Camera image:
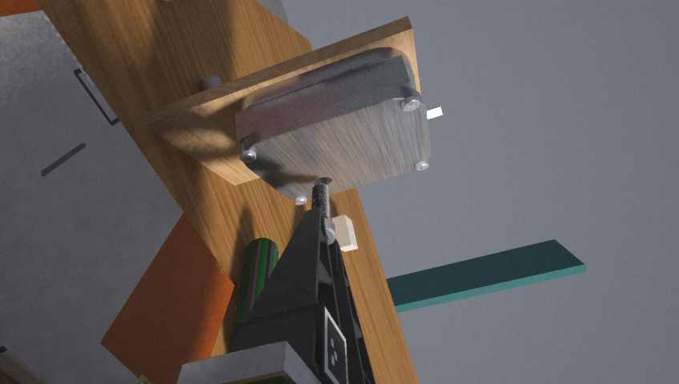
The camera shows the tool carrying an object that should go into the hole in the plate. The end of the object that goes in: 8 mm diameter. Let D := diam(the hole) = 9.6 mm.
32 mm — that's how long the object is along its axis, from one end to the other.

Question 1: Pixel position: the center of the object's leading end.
[320, 189]
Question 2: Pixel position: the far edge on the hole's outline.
[322, 185]
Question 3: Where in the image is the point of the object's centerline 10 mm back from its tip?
[320, 203]
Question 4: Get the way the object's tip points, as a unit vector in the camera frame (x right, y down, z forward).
[-0.04, -0.61, 0.79]
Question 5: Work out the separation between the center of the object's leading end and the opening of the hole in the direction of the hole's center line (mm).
7
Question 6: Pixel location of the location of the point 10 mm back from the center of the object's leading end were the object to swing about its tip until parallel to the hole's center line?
[324, 209]
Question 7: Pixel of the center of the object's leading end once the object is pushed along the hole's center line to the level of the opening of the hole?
[318, 176]
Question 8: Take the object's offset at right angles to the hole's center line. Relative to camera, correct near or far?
Far
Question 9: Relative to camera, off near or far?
Near
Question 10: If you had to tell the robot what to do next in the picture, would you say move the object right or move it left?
I'd say move it right.
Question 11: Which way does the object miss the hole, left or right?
left
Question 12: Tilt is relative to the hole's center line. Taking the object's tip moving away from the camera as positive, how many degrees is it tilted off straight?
29°
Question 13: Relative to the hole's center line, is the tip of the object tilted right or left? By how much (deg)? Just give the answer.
6° right
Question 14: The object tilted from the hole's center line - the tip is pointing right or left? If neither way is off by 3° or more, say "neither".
right
